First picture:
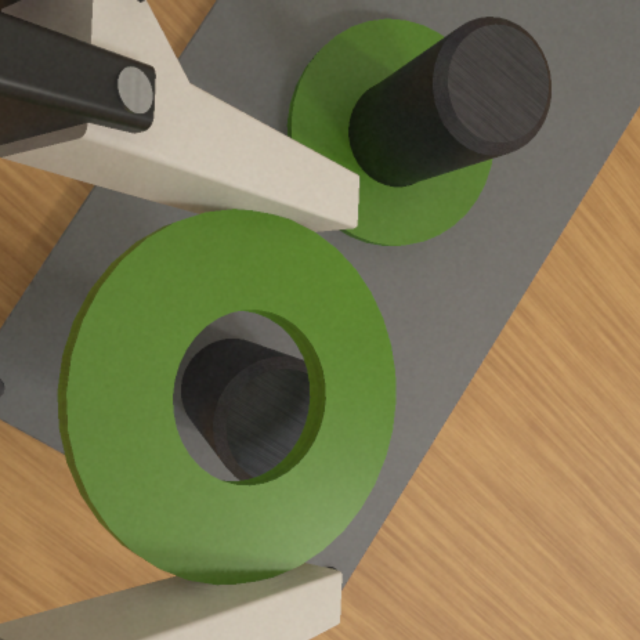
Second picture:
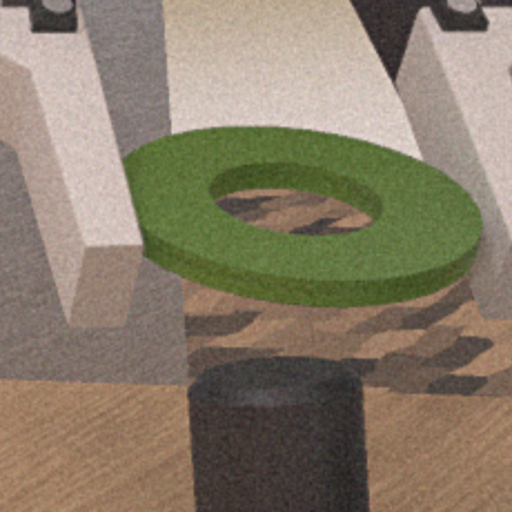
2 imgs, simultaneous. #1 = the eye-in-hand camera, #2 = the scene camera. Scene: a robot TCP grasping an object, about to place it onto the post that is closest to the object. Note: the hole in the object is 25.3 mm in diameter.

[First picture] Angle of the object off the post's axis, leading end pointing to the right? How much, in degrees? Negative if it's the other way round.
-18

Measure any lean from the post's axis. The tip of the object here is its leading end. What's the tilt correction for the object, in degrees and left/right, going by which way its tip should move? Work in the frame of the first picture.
18° right

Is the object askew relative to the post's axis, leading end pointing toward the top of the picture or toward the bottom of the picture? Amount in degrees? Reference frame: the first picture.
4° down

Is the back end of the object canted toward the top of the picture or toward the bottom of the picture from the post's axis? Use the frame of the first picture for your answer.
Up

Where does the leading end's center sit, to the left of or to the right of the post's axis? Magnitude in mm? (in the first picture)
11.6 mm left

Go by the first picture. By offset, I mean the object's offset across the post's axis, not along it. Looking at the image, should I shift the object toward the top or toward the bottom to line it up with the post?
Shift it toward the bottom of the image.

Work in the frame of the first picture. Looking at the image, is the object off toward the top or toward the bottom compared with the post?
It's off toward the top of the image.
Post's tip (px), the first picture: (284, 426)
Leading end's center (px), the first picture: (239, 396)
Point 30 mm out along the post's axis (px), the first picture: (337, 465)
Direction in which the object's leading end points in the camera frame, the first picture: [-0.56, -0.03, 0.83]
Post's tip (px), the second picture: (273, 372)
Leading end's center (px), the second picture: (292, 224)
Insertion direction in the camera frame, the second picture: [0.09, 0.98, 0.18]
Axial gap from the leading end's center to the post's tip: 18.8 mm
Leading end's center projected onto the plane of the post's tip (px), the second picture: (299, 349)
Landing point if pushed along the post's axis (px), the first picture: (218, 380)
